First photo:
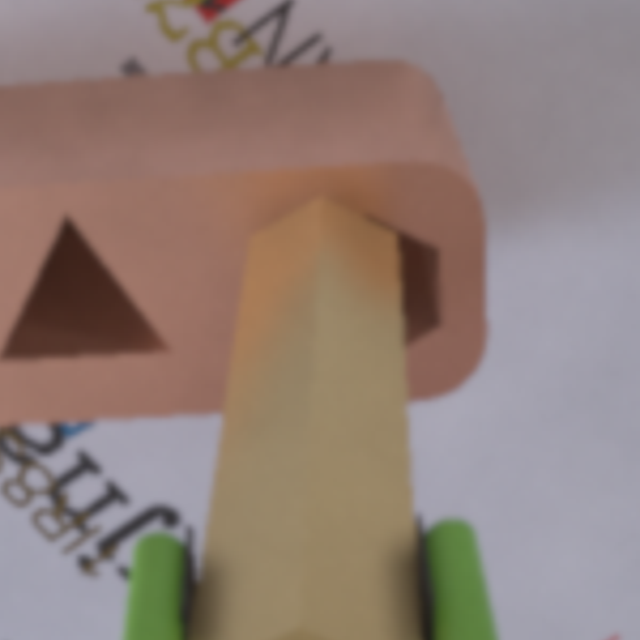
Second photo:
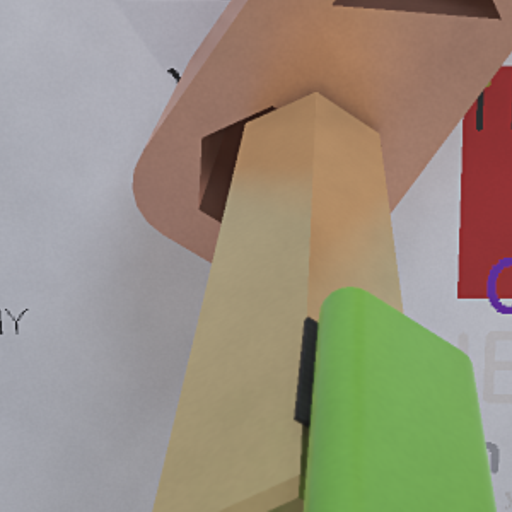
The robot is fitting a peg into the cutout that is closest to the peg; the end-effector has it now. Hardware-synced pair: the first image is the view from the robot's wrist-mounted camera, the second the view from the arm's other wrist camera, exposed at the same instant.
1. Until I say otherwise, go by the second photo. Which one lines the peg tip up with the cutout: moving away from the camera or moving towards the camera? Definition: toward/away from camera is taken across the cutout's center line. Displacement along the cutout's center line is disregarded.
Away
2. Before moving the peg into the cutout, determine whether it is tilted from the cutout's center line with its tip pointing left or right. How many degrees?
Left, 1°
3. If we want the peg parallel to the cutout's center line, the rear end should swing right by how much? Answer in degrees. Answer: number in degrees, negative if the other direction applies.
-1
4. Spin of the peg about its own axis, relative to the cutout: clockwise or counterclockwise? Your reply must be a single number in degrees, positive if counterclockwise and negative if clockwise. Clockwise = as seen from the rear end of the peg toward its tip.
-1
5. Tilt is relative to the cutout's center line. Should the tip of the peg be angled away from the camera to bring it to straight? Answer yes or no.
no
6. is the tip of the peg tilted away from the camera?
yes
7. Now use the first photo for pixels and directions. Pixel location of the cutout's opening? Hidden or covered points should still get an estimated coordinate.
(368, 292)
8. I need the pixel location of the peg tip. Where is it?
(324, 271)
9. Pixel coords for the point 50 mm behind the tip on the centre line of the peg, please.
(319, 408)
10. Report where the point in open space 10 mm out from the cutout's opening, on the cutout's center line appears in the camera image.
(371, 316)
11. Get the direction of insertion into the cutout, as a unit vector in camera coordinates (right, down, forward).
[0.02, -0.36, 0.93]
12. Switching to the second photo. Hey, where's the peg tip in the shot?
(309, 162)
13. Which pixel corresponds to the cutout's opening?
(267, 178)
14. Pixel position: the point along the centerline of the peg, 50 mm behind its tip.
(304, 271)
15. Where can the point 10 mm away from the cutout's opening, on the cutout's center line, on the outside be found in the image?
(263, 199)
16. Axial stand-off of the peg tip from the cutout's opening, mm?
0.7 mm
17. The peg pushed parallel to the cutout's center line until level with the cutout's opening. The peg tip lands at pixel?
(310, 161)
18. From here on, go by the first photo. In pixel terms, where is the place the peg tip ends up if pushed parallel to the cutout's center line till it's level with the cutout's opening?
(324, 270)
